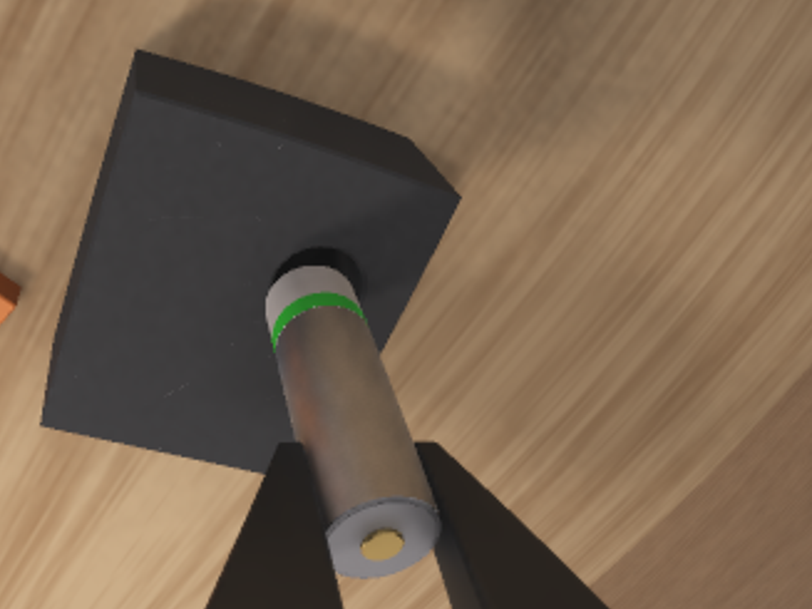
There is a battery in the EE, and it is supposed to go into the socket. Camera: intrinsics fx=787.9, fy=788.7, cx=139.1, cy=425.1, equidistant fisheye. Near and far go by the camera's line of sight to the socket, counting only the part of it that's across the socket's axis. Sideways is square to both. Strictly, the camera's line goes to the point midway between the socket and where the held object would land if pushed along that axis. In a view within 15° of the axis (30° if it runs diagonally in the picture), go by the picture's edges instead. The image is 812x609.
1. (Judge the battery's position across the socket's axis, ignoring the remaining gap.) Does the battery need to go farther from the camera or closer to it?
Farther from the camera, by 3.4 mm.
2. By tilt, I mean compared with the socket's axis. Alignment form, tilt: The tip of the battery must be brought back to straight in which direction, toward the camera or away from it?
The tip must be brought back 3° away from the camera.
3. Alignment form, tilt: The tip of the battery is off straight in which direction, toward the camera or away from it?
The tip is off straight by 3° toward the camera.
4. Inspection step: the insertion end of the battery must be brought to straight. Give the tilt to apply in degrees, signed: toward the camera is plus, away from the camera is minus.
-3°
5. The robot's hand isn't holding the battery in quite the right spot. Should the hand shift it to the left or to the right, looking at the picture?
It should shift it to the right.
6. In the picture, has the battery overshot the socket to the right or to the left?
It has overshot to the left.
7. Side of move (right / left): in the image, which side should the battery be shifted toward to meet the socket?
Right
